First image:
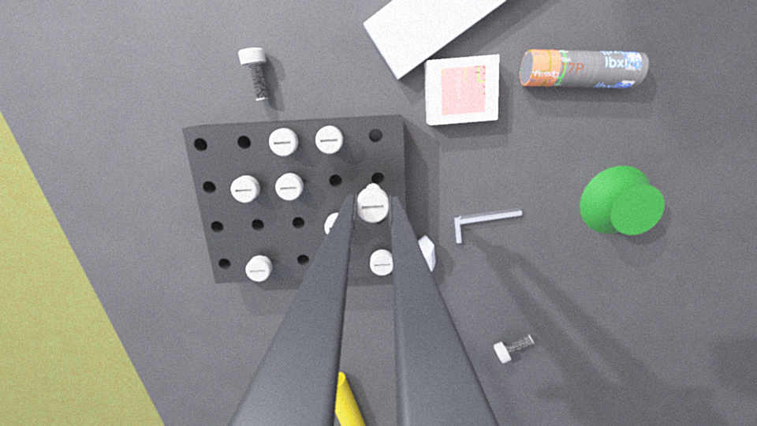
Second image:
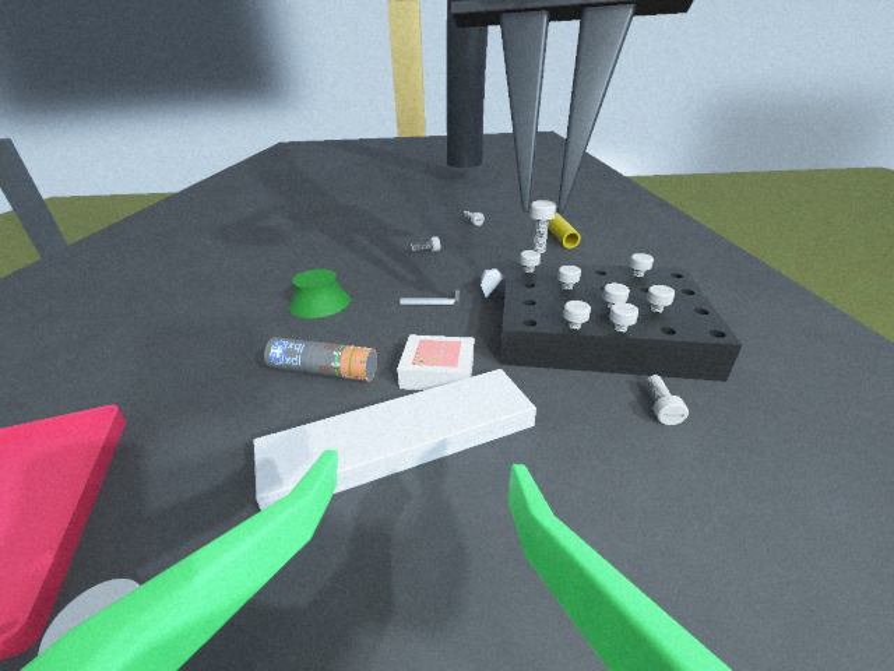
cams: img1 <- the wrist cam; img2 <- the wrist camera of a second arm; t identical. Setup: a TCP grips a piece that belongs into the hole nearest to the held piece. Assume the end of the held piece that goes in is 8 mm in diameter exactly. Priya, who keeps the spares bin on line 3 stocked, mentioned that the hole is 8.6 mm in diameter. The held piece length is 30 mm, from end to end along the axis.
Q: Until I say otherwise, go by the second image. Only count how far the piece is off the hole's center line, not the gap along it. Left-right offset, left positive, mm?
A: -2.7 mm

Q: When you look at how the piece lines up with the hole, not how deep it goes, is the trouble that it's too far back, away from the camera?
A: No
